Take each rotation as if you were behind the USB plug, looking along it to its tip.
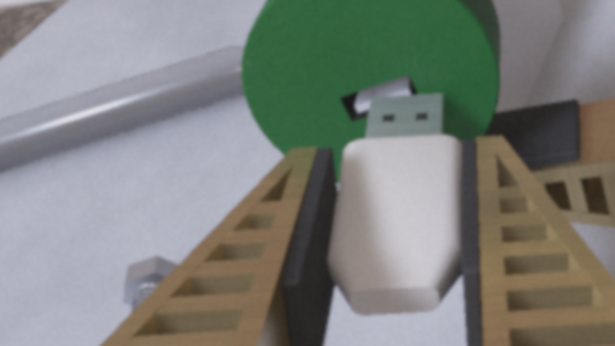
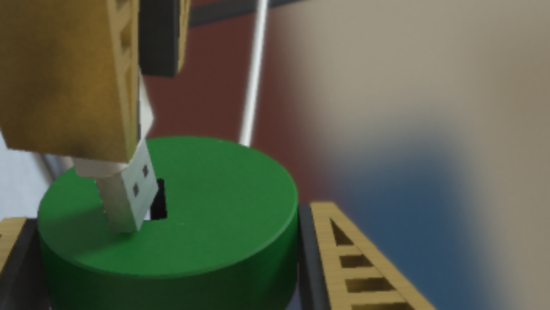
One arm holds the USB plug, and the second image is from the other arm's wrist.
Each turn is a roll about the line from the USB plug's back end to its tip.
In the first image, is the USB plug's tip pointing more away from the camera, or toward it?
Away
